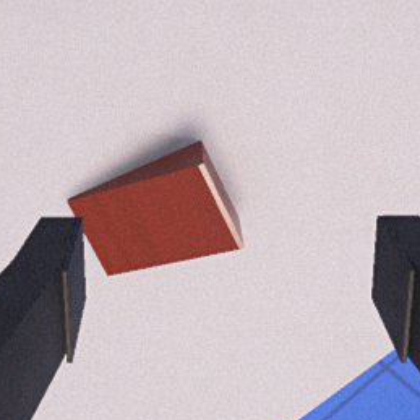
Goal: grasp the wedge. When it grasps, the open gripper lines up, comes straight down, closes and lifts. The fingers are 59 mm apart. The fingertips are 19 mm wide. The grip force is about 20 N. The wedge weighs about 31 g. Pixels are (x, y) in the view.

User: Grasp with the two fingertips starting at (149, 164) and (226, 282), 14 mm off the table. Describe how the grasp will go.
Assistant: It's held firmly, and lifts cleanly.
